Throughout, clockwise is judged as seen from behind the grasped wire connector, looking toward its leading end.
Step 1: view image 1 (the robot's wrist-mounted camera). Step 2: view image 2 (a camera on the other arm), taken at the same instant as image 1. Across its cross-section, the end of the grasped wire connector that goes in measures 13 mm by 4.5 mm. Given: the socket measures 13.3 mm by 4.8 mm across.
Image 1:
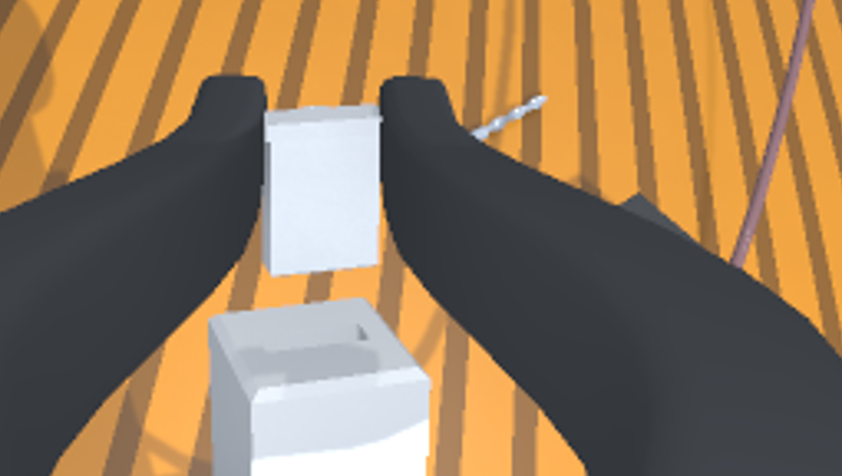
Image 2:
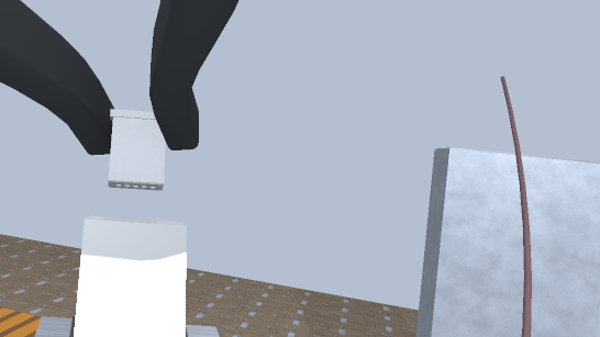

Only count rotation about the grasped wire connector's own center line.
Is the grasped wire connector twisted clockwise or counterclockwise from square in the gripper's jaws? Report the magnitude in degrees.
16° counterclockwise
